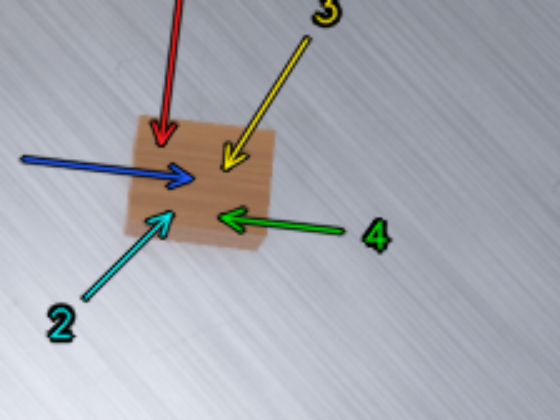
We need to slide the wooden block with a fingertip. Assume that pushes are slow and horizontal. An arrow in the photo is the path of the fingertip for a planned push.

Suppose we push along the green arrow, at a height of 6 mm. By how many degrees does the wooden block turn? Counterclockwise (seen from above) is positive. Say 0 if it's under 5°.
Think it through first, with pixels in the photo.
The push goes from (341, 231) to (222, 217).
In the photo, it goes mostly left.
The center of mass is at (198, 183).
The push's line passes below the center of mass.
Pushing left, below the center of mass, turns it clockwise.
Answer: -20
